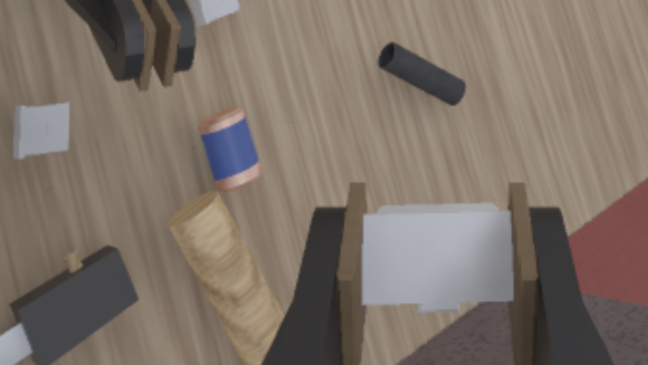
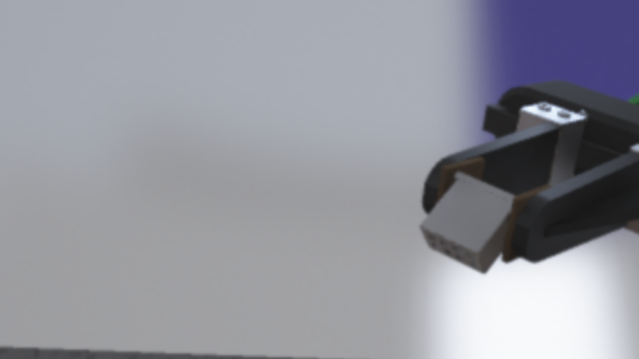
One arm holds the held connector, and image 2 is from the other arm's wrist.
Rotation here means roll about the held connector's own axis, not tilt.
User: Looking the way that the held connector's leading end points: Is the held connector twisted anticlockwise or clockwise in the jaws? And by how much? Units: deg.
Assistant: anticlockwise, 1 degree
